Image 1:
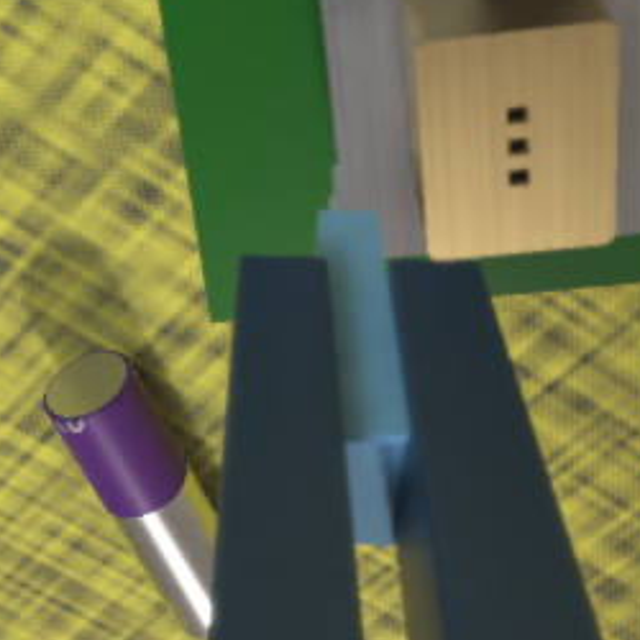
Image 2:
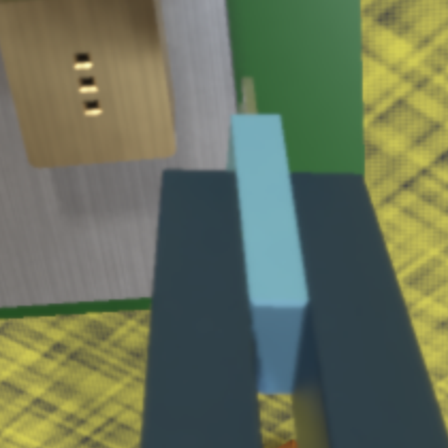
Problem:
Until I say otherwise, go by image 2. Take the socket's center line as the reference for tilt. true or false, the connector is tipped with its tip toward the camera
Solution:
false

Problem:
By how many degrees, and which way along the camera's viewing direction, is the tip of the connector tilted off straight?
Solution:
3° away from the camera

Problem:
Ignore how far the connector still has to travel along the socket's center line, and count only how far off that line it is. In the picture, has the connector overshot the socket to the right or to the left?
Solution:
It has overshot to the right.

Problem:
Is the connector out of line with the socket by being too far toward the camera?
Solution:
Yes

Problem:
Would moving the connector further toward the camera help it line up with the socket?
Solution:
No

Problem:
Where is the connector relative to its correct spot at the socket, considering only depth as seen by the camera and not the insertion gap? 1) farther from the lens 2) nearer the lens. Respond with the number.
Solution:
2

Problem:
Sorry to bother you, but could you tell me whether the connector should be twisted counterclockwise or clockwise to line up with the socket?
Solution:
Counterclockwise

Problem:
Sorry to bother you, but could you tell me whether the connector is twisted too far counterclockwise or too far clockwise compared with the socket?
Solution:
Clockwise

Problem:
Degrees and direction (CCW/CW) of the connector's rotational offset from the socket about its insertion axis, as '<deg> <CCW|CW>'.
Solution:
9 CW
